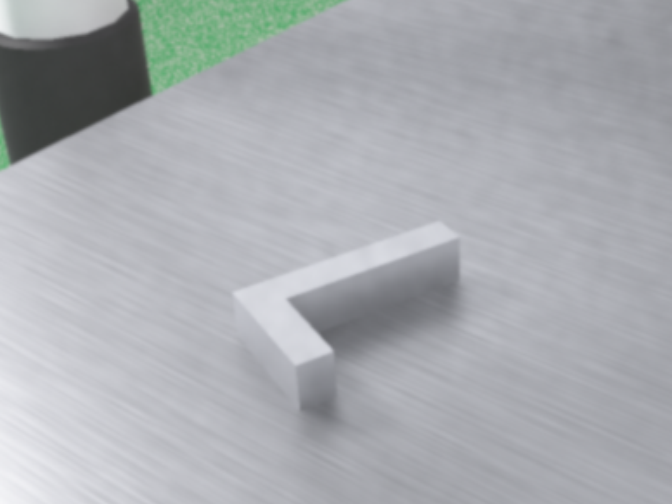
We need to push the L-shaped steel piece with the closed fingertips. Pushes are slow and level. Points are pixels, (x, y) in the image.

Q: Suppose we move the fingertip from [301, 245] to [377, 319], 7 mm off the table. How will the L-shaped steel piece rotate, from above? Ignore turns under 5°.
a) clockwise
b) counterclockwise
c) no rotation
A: a
